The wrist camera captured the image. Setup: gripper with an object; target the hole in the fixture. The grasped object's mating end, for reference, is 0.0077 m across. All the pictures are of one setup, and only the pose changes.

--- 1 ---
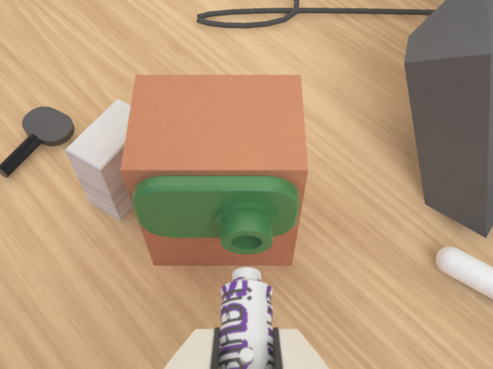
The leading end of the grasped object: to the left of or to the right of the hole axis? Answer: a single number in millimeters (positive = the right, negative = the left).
0.0

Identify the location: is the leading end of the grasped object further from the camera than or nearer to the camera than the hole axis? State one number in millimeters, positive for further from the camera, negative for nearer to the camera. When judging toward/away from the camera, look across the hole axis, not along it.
0.0
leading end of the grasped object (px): (246, 272)

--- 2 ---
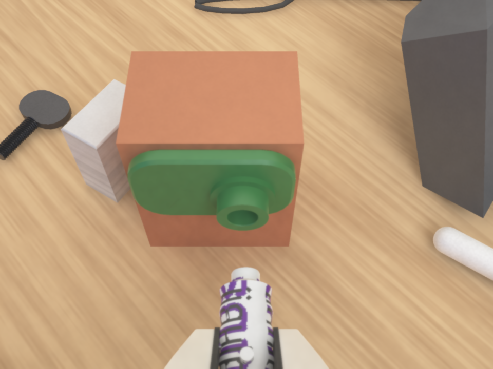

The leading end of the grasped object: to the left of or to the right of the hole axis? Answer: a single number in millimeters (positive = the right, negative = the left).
+0.9

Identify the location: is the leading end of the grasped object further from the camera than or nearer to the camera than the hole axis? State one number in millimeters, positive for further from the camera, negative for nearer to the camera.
+4.4
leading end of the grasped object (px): (245, 273)

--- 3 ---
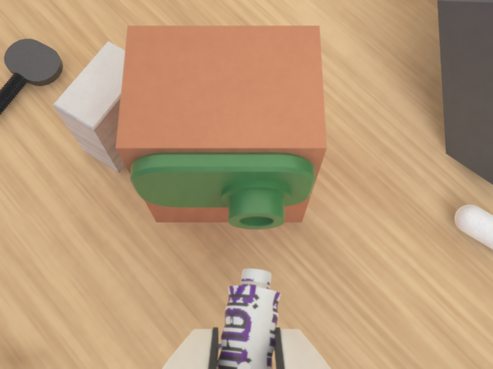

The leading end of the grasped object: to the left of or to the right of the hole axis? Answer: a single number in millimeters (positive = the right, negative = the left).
0.0

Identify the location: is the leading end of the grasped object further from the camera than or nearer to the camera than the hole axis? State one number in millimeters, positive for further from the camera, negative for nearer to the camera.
+7.2
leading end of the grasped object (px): (257, 271)

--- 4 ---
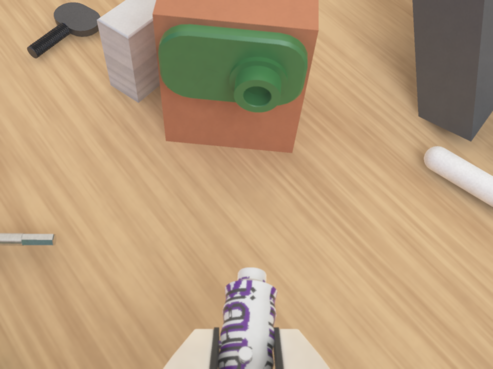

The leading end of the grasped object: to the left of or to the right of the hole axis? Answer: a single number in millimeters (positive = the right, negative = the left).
+2.7

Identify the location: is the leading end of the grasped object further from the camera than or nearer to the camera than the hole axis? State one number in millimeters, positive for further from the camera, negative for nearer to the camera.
+10.8
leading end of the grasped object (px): (252, 273)

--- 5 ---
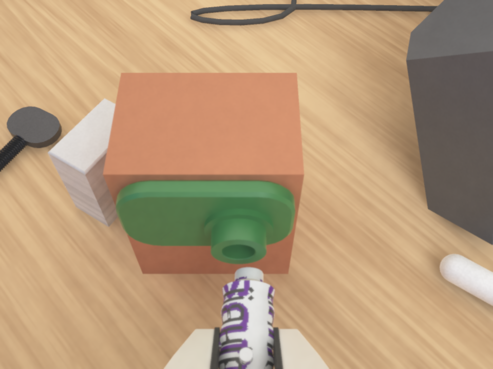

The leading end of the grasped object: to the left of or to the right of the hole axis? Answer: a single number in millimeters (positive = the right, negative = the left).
+2.9

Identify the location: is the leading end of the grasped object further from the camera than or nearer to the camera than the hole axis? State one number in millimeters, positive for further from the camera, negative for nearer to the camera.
+7.2
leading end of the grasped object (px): (249, 272)

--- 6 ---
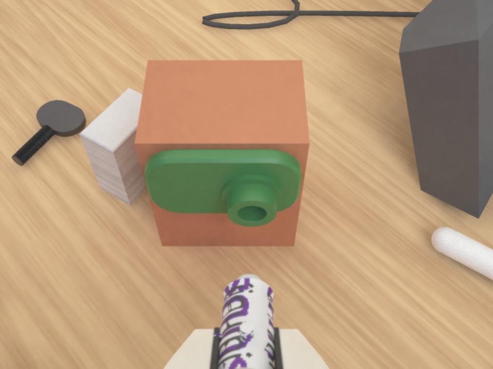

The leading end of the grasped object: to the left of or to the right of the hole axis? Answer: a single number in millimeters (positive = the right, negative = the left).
-0.9

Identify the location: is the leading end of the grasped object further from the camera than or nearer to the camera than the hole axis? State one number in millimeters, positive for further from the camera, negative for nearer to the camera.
+3.9
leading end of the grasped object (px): (249, 283)

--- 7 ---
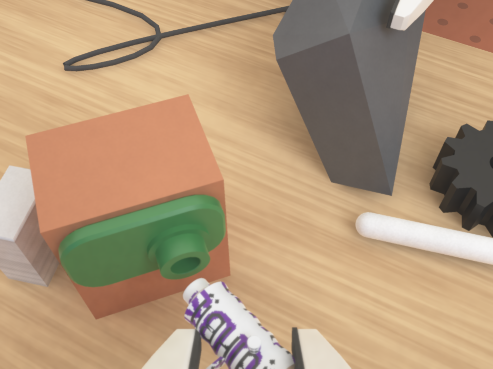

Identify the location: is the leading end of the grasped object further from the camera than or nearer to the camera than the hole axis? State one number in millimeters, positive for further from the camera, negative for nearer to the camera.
-3.9
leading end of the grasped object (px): (193, 288)

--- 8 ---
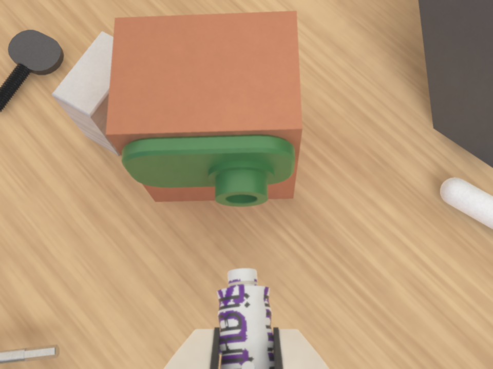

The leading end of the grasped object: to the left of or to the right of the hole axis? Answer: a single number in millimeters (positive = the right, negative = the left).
0.0

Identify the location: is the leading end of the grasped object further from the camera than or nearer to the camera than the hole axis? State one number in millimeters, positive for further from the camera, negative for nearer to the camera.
0.0
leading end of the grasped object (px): (242, 271)
